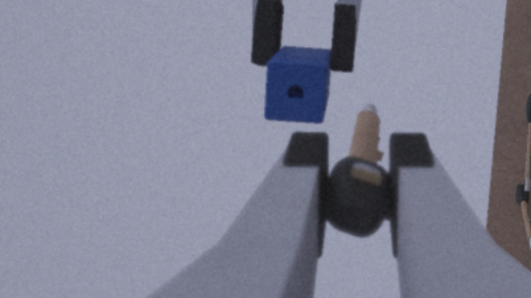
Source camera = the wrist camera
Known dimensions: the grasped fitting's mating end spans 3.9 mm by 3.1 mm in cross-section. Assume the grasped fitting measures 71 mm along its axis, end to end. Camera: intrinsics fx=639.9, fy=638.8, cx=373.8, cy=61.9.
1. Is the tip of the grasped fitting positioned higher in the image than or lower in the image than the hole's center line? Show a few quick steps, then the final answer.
Tip at (369, 110), hole at (295, 93)
Gap along the axis ≈ 5.5 mm
Pushed straight in, it lands at (369, 106)
Its miss has a component of 13.5 px down in the image
Scale that way ≈ 3.67 px/mm
Offset = 13.5 / 3.67 = 3.7 mm
=> Lower
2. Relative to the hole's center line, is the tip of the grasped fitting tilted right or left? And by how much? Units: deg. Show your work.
Tip at (369, 110)
50 mm back along its center line: (360, 174)
If it were straight, that would be at (375, 172)
The difference has a component of 15.0 px left
At about 5.51 px/mm, that's 15.0 / 5.51 = 2.7 mm
Its rear end leans asin(2.7 / 50) = 3° that way, so its tip points right
=> Right, 3°
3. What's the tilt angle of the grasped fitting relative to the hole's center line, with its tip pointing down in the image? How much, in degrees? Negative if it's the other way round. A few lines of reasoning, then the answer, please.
Tip at (369, 110)
50 mm back along its center line: (360, 174)
If it were straight, that would be at (375, 172)
The difference has a component of 2.4 px down in the image
At about 5.3 px/mm, that's 2.4 / 5.3 = 0.5 mm
Its rear end leans asin(0.5 / 50) = 1° that way, so its tip points up in the image
=> -1
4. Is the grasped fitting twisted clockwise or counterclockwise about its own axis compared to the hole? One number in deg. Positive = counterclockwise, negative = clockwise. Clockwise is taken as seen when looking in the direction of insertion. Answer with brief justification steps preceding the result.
Across its tip, its midline runs from (362, 108) to (376, 113)
Matched to the hole, that would run from (362, 110) to (377, 111)
So it's rolled about 14° clockwise
=> -14
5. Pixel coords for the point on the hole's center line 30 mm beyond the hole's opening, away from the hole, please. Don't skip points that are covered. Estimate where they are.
(282, 120)
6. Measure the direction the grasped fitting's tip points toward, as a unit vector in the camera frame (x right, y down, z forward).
[0.03, -0.16, 0.99]
